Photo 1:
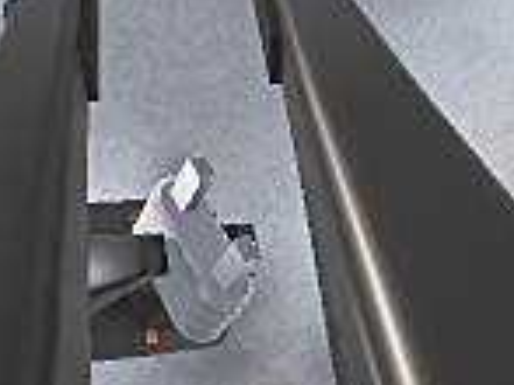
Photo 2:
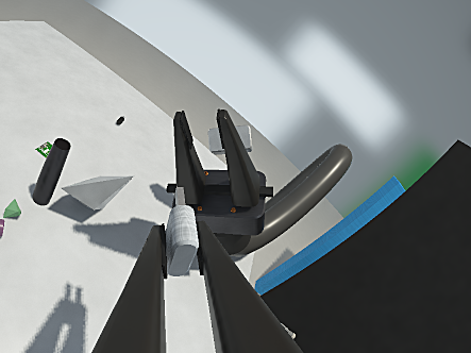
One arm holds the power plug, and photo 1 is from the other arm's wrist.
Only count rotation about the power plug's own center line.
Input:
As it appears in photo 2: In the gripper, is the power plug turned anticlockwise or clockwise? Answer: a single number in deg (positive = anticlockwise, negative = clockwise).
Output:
-13
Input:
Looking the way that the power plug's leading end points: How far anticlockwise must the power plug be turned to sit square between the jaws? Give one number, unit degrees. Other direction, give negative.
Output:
13
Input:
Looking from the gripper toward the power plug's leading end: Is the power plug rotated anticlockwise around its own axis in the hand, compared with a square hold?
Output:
no
